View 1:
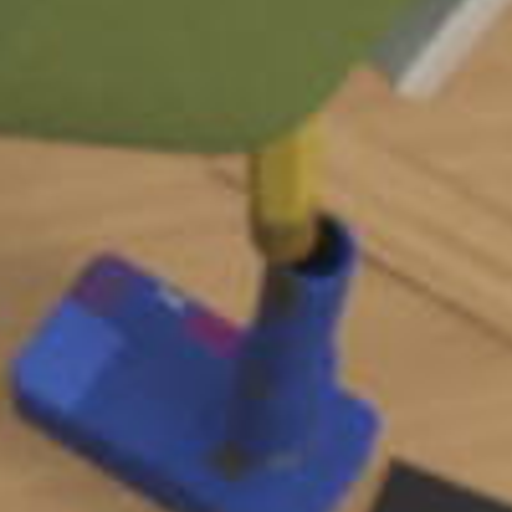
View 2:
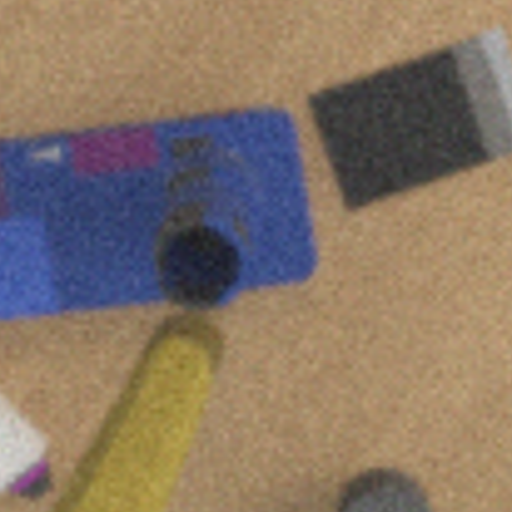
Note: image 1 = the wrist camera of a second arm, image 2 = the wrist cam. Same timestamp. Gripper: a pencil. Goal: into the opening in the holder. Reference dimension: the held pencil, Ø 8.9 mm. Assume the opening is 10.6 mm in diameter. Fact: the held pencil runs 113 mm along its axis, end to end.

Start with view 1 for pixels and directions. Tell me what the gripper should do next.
Swing the pencil's tail end 6° to the right, pivoting on its leading end. Shift the pencil 5 mm to the right and 6 mm away from the viewer. Then slide it straight in.
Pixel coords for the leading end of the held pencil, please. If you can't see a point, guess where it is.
[281, 237]
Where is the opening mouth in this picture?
[313, 246]
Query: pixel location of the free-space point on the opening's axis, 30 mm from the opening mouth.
[339, 139]
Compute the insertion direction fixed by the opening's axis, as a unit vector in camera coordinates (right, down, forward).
[-0.03, 0.47, 0.88]
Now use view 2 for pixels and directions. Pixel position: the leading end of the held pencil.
[188, 343]
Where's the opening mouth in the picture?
[199, 264]
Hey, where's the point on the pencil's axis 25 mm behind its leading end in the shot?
[157, 410]
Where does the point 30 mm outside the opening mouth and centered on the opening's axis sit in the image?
[190, 315]
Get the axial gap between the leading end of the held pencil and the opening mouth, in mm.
12
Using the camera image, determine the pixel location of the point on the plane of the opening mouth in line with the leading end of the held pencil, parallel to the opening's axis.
[192, 321]
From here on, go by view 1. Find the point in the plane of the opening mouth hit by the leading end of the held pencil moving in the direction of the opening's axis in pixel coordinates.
[273, 277]
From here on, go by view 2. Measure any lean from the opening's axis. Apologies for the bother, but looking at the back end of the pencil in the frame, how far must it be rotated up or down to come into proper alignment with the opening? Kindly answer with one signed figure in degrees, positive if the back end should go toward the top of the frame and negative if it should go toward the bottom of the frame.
+3°
